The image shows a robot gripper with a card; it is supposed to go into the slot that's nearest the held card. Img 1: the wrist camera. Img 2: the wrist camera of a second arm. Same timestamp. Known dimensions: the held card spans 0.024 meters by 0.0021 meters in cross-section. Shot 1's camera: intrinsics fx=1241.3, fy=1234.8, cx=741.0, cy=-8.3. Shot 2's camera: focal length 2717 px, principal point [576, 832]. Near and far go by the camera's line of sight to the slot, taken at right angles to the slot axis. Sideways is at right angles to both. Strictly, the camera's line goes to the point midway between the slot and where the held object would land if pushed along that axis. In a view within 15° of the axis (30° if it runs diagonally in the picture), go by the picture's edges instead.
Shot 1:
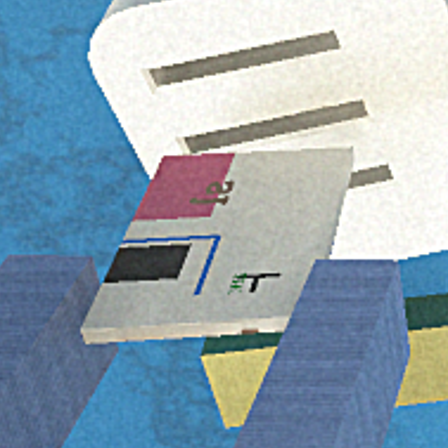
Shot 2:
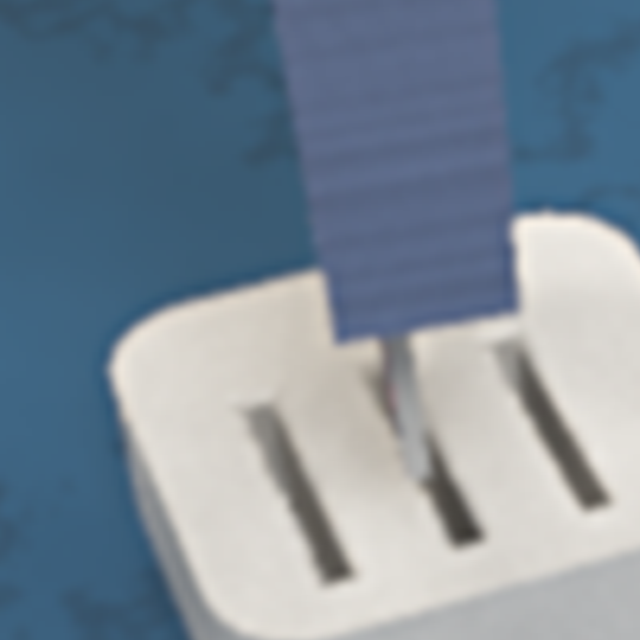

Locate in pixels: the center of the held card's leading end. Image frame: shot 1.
[260, 156]
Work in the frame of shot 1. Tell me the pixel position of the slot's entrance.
[275, 129]
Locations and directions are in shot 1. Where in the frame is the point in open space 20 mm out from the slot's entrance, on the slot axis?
[247, 226]
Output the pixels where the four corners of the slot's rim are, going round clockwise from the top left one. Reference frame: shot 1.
[181, 140], [361, 102], [368, 119], [190, 157]
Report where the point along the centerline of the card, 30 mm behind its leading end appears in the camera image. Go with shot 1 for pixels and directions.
[202, 317]
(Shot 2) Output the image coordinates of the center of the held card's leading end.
[399, 385]
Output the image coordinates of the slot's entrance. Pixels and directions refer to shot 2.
[423, 450]
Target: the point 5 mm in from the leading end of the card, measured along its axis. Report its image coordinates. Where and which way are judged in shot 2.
[392, 340]
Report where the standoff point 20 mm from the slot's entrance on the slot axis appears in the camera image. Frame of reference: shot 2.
[406, 267]
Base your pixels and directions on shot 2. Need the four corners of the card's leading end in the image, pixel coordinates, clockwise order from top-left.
[369, 298], [392, 294], [431, 478], [406, 482]
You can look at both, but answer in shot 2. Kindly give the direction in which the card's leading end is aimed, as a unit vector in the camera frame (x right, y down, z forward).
[0.06, 0.62, 0.78]
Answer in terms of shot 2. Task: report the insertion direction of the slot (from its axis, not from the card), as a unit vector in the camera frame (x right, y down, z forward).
[0.03, 0.65, 0.76]
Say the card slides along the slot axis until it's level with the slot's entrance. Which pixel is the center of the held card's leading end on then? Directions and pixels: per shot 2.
[406, 455]
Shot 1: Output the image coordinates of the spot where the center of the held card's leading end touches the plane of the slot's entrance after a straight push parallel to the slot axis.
[271, 120]
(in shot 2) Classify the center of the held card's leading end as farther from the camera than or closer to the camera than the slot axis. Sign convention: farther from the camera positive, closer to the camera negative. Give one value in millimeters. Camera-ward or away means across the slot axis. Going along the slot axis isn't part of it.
-0.5
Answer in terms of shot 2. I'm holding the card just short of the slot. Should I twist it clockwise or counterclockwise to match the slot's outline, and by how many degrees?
Counterclockwise, 10.9 degrees.
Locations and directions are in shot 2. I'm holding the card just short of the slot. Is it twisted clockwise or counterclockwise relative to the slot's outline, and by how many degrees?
Clockwise, 10.9 degrees.
